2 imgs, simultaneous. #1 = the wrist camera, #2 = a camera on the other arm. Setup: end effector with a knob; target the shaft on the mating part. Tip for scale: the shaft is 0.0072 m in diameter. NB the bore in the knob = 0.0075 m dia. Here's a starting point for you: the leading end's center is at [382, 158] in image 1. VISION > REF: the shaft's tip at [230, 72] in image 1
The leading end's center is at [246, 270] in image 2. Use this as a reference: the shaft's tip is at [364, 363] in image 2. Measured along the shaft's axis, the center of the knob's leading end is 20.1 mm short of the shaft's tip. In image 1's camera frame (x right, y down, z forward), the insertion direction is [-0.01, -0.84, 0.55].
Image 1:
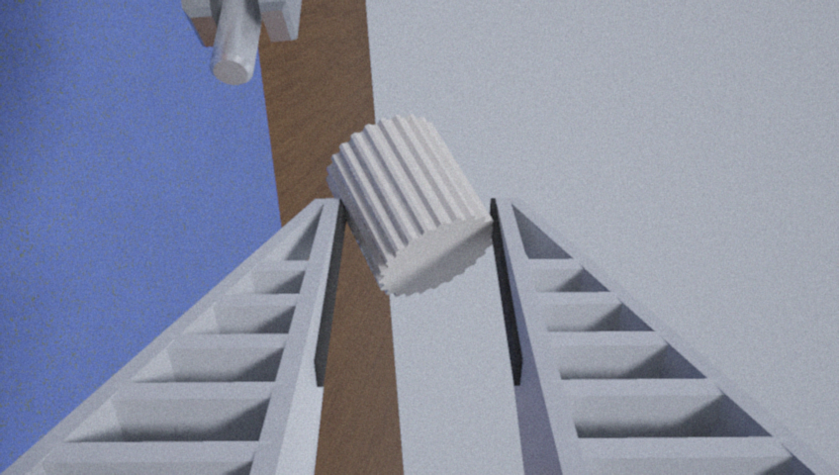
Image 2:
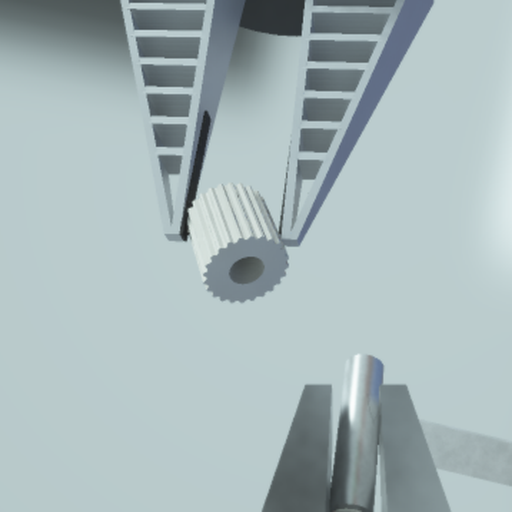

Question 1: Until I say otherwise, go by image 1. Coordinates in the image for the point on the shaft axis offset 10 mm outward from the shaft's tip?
[222, 117]
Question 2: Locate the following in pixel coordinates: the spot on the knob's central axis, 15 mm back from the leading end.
[426, 235]
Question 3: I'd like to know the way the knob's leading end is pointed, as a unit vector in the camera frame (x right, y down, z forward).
[-0.44, -0.77, 0.46]
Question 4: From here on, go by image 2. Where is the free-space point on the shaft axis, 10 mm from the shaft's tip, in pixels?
[368, 321]
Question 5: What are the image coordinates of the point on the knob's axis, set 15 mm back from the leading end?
[230, 226]
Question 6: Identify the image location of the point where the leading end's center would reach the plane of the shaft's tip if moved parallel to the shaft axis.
[225, 348]
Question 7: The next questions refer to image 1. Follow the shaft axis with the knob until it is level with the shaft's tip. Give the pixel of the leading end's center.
[385, 63]
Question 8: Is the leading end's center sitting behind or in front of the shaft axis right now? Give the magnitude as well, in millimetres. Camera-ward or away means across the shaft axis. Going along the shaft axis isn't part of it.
in front, 7 mm
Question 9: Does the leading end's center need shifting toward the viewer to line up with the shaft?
no
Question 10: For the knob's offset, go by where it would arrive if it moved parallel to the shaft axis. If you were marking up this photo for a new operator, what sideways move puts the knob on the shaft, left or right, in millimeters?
Left, 25 mm
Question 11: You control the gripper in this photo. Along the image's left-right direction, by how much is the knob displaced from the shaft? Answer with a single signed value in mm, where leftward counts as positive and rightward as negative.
-25 mm
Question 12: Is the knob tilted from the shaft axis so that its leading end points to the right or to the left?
left
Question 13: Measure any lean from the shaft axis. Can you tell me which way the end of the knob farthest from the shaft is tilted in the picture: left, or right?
Right
